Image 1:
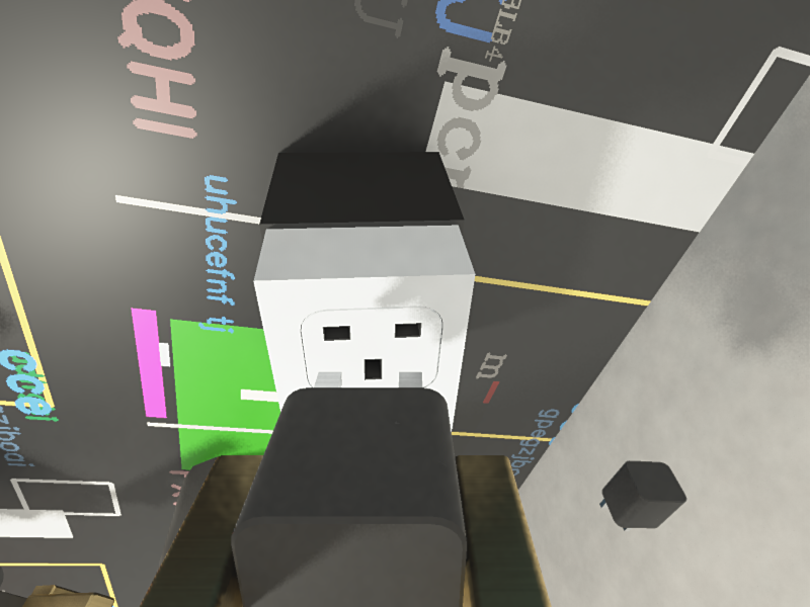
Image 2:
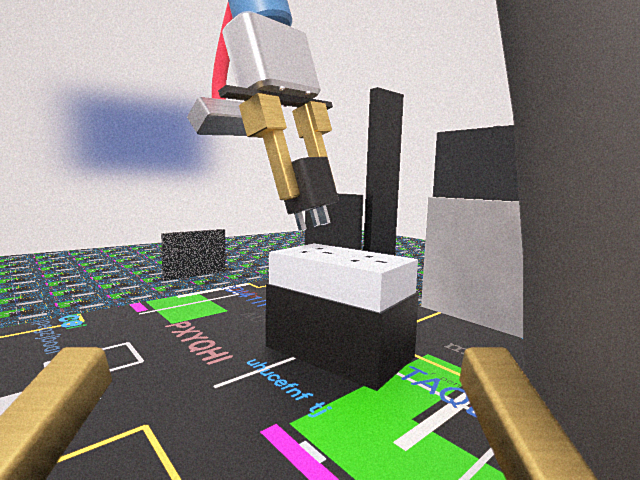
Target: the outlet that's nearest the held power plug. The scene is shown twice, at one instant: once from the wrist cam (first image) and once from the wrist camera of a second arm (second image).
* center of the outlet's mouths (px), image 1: [373, 353]
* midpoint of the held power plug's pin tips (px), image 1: [371, 405]
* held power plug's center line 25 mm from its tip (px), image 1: [364, 467]
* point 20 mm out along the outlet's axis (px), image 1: [376, 402]
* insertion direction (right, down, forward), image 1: [-0.09, -0.63, 0.77]
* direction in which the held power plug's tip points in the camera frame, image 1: [0.00, -0.39, 0.92]
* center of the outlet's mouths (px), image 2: [320, 251]
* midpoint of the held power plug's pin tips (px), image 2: [318, 225]
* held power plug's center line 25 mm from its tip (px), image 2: [311, 197]
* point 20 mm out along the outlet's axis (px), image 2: [321, 229]
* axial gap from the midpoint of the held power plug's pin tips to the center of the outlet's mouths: 2.27 cm
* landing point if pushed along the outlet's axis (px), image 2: [318, 251]
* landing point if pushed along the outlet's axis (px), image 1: [368, 349]

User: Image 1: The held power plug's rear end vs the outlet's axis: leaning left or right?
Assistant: left

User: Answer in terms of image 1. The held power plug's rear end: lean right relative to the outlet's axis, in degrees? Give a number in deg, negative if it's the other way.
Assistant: -5

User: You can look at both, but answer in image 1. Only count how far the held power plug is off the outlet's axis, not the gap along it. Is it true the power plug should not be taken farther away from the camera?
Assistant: No

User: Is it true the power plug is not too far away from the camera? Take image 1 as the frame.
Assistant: Yes

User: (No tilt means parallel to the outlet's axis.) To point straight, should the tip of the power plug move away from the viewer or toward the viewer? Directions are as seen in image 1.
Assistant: toward
